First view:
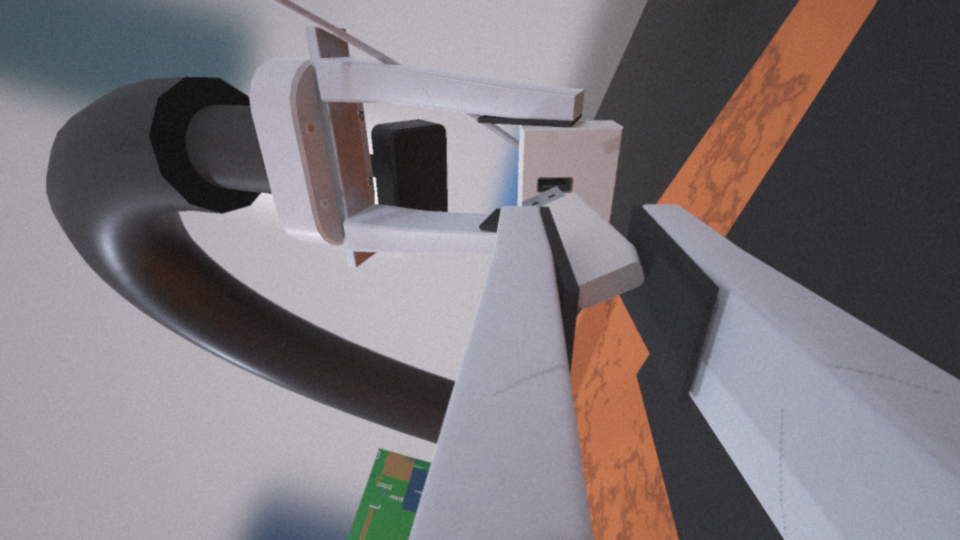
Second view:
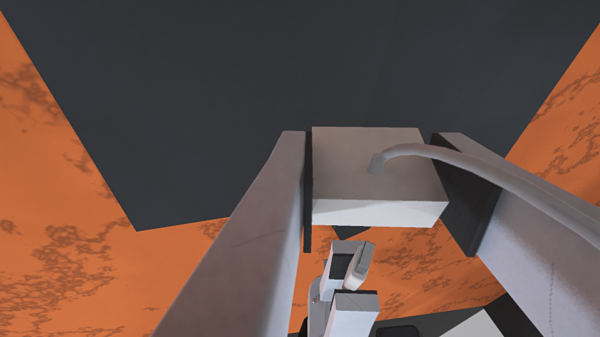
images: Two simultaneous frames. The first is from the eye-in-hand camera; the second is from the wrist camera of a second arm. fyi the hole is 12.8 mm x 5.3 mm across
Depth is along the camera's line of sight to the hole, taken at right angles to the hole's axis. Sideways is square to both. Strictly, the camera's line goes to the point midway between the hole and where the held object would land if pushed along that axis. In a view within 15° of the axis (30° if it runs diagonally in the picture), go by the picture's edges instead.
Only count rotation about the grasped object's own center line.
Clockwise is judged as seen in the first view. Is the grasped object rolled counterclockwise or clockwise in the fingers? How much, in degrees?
Counterclockwise, 22.0°
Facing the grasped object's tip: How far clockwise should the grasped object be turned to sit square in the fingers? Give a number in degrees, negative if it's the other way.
-22.0
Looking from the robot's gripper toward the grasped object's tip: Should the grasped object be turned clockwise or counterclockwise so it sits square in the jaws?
Clockwise
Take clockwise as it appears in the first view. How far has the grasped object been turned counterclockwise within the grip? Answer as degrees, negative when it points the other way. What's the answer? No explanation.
22.0
